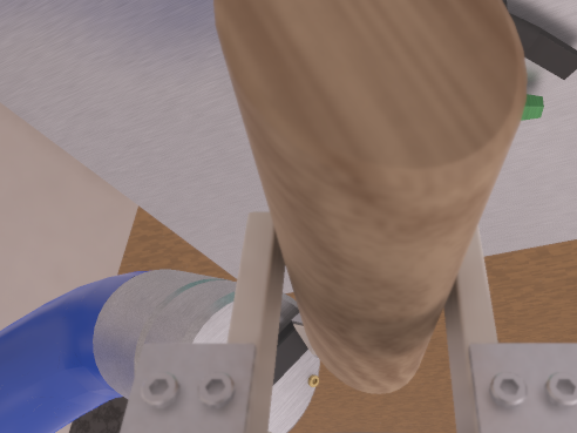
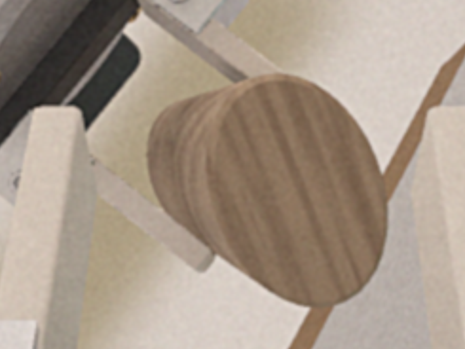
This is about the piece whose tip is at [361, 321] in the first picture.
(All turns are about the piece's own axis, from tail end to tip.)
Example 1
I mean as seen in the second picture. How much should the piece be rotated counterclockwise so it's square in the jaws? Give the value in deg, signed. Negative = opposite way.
28

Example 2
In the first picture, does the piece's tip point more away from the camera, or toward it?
away

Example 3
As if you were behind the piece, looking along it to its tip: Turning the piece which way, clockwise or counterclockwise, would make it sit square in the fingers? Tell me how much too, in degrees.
clockwise, 28 degrees

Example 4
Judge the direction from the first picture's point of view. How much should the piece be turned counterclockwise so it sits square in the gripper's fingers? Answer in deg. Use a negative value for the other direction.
-28
